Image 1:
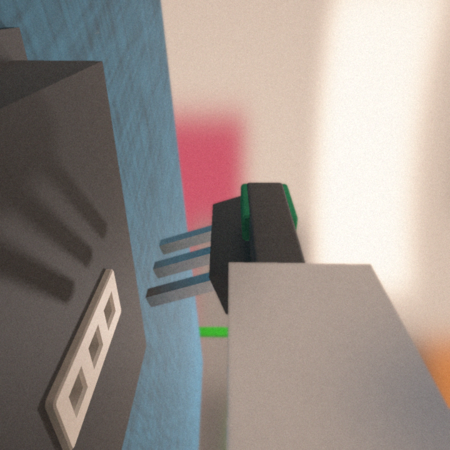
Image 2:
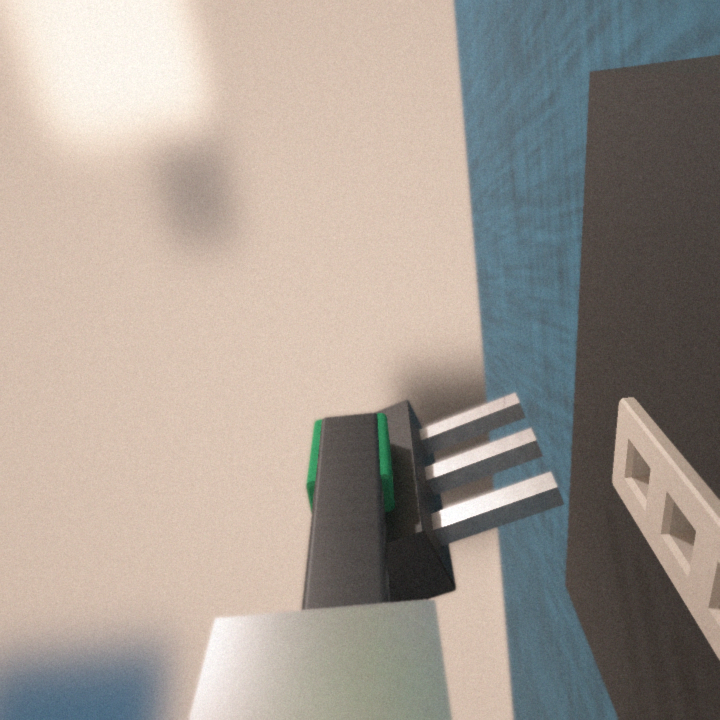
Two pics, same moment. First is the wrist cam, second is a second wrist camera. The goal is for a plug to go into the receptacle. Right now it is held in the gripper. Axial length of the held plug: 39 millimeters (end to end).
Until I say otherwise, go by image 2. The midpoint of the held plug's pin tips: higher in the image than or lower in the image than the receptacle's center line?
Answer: higher
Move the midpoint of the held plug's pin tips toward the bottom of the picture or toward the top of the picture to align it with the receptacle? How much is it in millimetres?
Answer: 14.5 mm down
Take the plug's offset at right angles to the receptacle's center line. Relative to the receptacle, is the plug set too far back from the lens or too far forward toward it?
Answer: Too far back from the lens, 21.8 mm.
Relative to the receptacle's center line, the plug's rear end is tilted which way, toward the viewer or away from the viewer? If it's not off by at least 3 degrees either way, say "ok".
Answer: away
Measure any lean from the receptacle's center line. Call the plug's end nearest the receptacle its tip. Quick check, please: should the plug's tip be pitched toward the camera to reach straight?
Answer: No
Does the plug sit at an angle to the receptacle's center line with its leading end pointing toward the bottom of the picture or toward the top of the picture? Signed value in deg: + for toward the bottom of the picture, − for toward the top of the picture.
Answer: -14
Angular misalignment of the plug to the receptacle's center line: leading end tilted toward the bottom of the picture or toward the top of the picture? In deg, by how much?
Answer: 14 degrees up
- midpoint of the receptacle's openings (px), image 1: [96, 346]
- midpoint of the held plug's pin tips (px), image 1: [156, 270]
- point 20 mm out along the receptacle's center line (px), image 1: [179, 347]
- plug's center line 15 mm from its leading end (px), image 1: [203, 257]
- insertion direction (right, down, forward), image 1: [-1.00, -0.01, 0.01]
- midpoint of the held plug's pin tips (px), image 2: [537, 441]
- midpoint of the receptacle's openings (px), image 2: [677, 533]
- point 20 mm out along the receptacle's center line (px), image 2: [516, 547]
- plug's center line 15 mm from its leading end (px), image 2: [453, 472]
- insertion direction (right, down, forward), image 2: [0.99, -0.11, -0.05]
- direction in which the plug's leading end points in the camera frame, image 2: [0.90, -0.38, -0.20]
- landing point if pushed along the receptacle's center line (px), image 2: [599, 435]
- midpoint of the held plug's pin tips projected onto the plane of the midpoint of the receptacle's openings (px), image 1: [121, 269]
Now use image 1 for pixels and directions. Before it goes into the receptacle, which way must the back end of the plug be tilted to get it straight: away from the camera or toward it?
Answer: The back end must be tilted 13° away from the camera.
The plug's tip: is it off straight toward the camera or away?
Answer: Away, by 13°.
